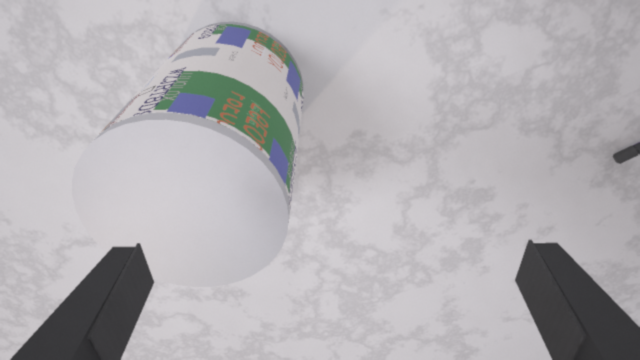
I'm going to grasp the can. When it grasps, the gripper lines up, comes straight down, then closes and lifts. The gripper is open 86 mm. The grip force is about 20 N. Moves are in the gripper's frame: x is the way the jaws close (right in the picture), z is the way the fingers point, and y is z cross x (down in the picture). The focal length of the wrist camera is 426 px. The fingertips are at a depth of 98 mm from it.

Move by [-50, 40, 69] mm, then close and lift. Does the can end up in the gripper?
Yes

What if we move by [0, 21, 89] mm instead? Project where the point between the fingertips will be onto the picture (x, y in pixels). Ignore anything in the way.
[331, 145]

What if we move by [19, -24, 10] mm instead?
[420, 148]
